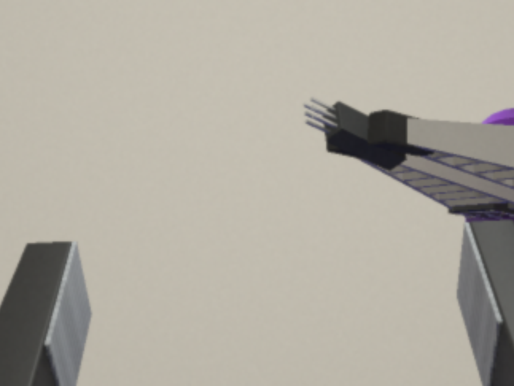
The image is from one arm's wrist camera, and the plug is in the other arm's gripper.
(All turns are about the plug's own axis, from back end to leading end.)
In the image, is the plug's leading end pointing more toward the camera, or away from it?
Toward
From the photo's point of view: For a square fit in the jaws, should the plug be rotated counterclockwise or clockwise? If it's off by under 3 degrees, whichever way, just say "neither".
Clockwise
